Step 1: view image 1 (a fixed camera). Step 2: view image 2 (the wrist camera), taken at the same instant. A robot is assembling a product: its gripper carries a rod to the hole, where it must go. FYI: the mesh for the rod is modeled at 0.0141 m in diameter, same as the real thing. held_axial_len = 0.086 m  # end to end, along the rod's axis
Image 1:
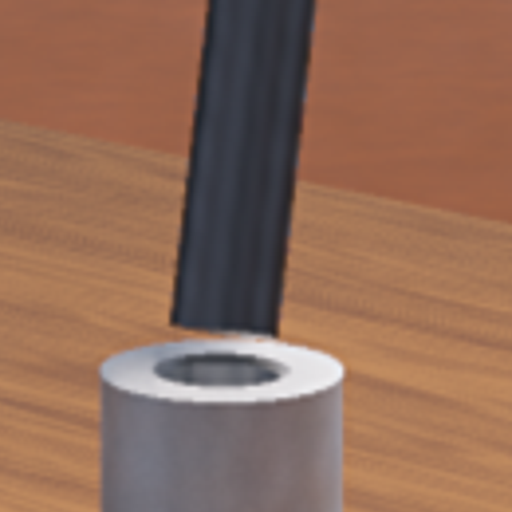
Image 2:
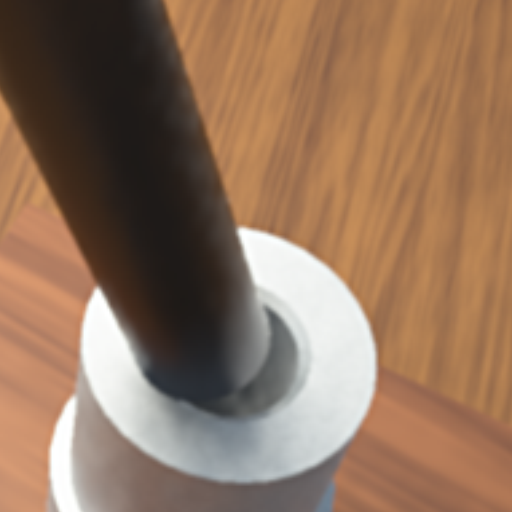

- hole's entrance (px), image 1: [221, 370]
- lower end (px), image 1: [223, 332]
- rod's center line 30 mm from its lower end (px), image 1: [250, 97]
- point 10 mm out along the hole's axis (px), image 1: [221, 292]
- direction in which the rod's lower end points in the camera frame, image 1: [-0.12, 0.98, -0.18]
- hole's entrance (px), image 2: [228, 347]
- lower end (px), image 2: [200, 340]
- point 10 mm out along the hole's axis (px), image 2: [243, 298]
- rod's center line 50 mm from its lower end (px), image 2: [74, 33]
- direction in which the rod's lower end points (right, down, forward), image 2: [0.32, 0.52, 0.79]
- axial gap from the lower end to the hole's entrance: 4 mm
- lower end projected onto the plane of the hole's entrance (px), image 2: [196, 358]
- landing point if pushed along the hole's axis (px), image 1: [223, 362]

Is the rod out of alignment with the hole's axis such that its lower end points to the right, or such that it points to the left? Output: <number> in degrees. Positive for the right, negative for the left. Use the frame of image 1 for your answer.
-7

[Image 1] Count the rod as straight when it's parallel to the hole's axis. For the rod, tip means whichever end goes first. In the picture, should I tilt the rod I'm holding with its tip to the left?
No

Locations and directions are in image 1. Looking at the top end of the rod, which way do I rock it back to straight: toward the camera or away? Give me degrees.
Toward the camera, 17°

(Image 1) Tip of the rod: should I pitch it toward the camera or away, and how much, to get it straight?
Away, 17°

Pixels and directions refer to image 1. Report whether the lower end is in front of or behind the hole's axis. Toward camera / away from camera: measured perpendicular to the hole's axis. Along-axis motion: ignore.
behind

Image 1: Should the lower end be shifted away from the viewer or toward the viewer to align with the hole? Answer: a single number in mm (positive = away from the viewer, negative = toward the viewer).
-4
